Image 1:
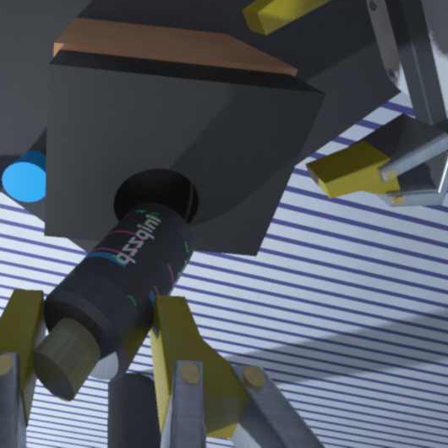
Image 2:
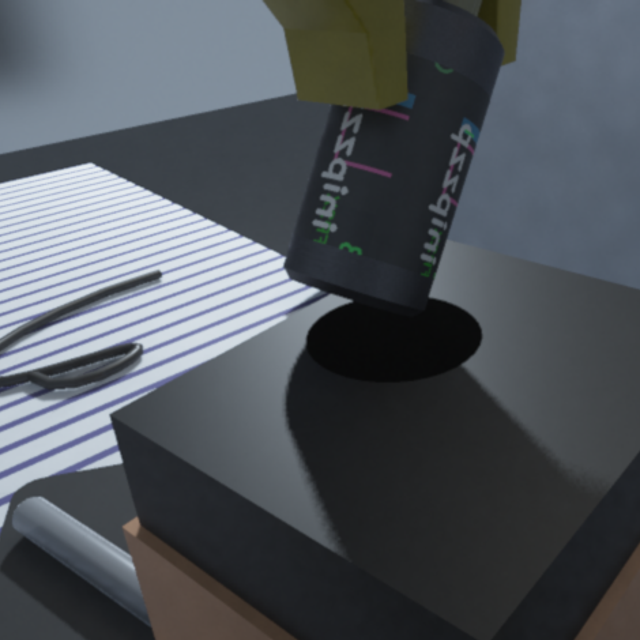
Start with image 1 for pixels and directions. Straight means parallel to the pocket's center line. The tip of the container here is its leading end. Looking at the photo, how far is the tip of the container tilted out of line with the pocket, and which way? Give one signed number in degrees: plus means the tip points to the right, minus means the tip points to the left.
30°

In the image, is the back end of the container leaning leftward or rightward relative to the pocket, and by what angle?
Leftward, 30°

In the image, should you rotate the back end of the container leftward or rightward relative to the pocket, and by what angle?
Rightward, 30°

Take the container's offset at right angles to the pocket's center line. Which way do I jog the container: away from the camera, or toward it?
toward

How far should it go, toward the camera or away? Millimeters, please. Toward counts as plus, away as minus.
+9.2 mm

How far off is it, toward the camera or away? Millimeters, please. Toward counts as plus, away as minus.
-9.2 mm

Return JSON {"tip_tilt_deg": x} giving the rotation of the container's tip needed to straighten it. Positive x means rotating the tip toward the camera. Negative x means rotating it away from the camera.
{"tip_tilt_deg": 11}

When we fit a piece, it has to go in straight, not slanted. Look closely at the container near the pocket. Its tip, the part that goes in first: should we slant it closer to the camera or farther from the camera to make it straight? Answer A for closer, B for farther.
A
